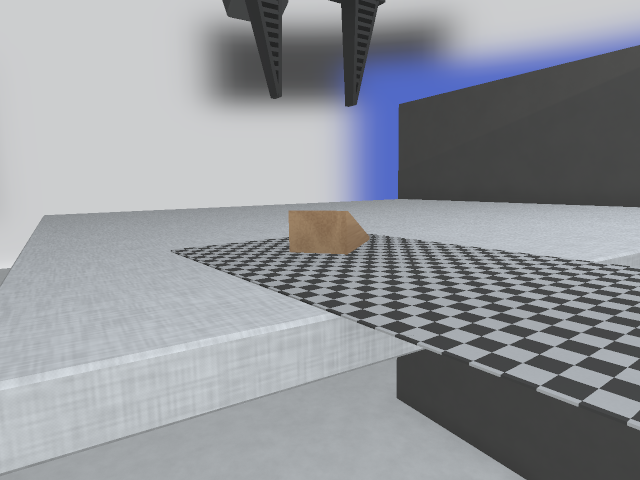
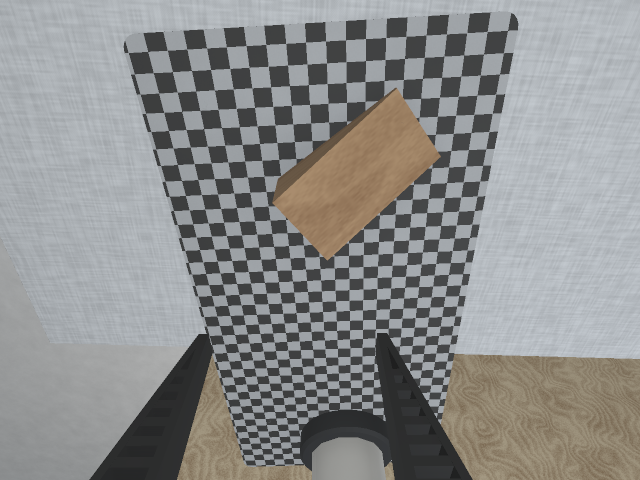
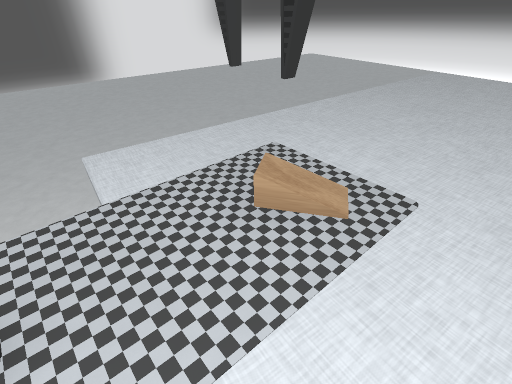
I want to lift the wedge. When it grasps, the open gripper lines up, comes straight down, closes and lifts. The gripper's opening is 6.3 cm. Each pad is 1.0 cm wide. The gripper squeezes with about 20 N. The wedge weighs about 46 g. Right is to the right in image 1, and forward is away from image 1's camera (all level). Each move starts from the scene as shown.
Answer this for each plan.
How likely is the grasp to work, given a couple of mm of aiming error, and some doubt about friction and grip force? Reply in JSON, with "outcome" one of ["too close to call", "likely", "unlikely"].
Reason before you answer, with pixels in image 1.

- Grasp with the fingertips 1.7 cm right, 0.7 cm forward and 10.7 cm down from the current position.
Open fingertips: (306, 245) and (369, 238)
Their height above the table: 0.8 cm
Way in: clear.
The fingers overlap it by 2.6 cm from their tips.
They meet a corner or a slope.
That's too steep for friction to hold.
Answer: {"outcome": "unlikely"}

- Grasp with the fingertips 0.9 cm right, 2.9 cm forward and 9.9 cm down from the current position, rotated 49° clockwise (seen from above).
Open fingertips: (294, 228) and (365, 228)
Their height above the table: 1.6 cm
Way in: clear.
The fingers overlap it by 0.9 cm from their tips.
Width at the pads: 4.8 cm
Once gripped, the pads press on it head-on.
Weight: about 46 g
Center of mass: (328, 234), 0.1 cm horizontally from the middle of where it's gripped
The pads can hold that.
Answer: {"outcome": "likely"}

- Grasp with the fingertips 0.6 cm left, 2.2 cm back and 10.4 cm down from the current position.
Open fingertips: (271, 247) and (344, 239)
Their height above the table: 1.1 cm
Way in: a finger hits the wedge at (347, 211).
Answer: {"outcome": "unlikely"}

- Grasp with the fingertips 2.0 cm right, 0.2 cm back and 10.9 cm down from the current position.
Open fingertips: (309, 249) and (374, 241)
Their height above the table: 0.7 cm
Way in: clear.
The fingers overlap it by 2.7 cm from their tips.
They meet a corner or a slope.
That's too steep for friction to hold.
Answer: {"outcome": "unlikely"}

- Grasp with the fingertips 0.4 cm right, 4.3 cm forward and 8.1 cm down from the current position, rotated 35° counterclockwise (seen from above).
Open fingertips: (308, 208) and (334, 204)
Their height above the table: 3.4 cm
Way in: clear.
Between the pads: nothing. They close 0.4 cm short of it.
Answer: {"outcome": "unlikely"}

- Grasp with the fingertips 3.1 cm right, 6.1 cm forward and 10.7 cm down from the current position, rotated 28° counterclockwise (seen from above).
Open fingertips: (336, 237) and (364, 229)
Their height above the table: 0.8 cm
Way in: a finger hits the wedge at (339, 221).
Answer: {"outcome": "unlikely"}
